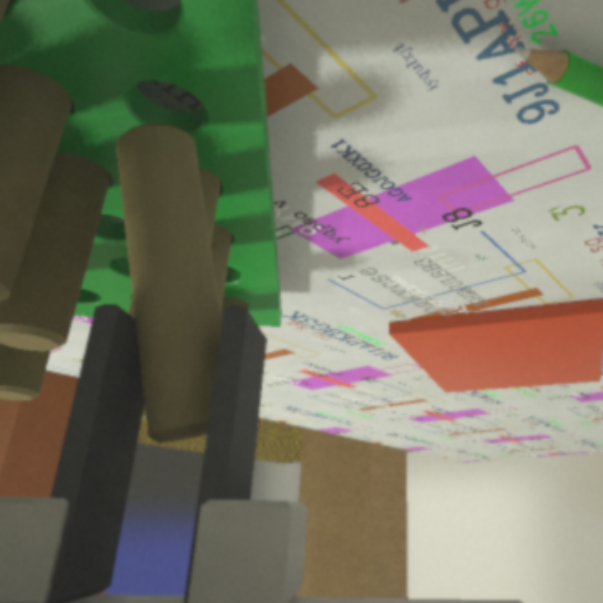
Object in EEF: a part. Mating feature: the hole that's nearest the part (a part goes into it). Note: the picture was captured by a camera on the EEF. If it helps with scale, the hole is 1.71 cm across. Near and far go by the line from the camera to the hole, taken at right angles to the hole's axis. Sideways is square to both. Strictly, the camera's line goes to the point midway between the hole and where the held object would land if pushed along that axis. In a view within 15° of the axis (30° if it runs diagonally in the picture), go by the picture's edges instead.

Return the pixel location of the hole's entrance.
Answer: (167, 110)
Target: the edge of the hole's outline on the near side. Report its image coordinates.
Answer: (172, 85)
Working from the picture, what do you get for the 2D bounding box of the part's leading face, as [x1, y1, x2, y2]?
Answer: [123, 123, 186, 155]
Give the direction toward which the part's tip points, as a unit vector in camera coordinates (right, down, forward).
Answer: [-0.23, -0.94, 0.26]
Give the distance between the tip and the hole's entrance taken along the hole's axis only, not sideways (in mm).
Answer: 9.1 mm
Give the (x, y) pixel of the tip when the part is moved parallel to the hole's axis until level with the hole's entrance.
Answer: (163, 108)
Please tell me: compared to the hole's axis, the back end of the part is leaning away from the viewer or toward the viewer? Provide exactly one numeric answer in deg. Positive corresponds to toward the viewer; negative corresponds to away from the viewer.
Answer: -3
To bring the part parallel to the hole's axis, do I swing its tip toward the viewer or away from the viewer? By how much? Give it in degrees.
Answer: Away, 3 deg
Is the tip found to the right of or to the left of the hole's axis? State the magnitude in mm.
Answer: Left, 0.8 mm
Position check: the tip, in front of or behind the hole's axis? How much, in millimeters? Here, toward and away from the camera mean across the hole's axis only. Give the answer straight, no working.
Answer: In front, 0.2 mm
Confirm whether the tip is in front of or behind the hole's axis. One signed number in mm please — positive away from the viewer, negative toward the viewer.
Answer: -0.2
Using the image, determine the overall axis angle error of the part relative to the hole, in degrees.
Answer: 17 deg
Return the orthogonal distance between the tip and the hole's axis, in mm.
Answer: 0.9 mm
